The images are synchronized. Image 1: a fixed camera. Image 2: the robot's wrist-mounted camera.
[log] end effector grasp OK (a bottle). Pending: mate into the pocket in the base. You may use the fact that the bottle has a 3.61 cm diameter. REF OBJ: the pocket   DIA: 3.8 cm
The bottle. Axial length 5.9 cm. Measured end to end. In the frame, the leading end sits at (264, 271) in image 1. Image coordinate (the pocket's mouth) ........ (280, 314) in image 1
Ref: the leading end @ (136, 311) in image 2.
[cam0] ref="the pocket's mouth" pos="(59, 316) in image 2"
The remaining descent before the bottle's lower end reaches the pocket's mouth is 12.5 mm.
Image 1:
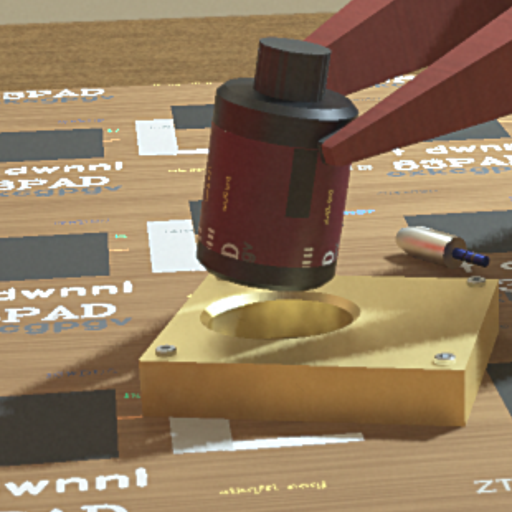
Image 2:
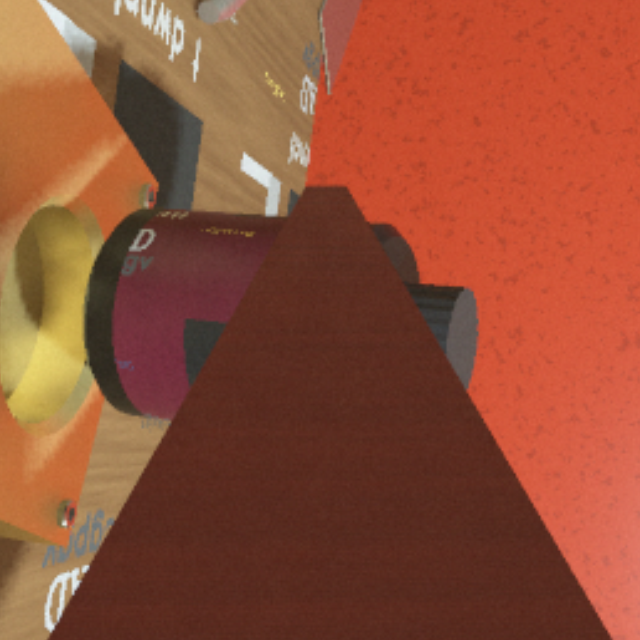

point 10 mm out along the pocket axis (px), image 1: (278, 277)
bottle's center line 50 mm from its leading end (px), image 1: (290, 81)
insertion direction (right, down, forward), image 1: [0.00, 0.93, 0.37]
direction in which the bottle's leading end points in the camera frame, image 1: [-0.17, 0.92, 0.34]
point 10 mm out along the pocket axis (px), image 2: (113, 322)
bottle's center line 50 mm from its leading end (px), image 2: (407, 339)
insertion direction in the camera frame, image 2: [-0.97, -0.12, 0.19]
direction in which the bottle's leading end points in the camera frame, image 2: [-0.93, -0.10, 0.36]
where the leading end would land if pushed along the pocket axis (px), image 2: (70, 302)
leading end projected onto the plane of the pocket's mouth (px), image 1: (267, 318)

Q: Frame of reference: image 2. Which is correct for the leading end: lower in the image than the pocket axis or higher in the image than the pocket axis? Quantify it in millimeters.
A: higher, 2 mm

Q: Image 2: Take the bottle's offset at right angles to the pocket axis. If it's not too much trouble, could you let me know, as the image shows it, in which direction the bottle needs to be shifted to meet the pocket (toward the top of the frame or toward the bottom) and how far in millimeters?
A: Toward the bottom of the frame, 2 mm

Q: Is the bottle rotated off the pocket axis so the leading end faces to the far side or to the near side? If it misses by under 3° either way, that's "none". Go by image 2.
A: far side

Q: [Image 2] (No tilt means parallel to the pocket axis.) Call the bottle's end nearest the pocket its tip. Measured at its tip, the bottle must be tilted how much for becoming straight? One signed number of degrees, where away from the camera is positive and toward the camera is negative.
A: -10°

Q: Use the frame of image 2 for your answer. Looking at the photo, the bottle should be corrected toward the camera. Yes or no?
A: Yes

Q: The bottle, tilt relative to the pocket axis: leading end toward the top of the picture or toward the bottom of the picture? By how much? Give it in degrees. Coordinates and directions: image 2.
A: down, 1°

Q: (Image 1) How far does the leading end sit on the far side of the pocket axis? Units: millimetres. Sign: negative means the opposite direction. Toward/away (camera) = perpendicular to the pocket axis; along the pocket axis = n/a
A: -3

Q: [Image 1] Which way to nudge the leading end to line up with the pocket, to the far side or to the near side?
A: far side
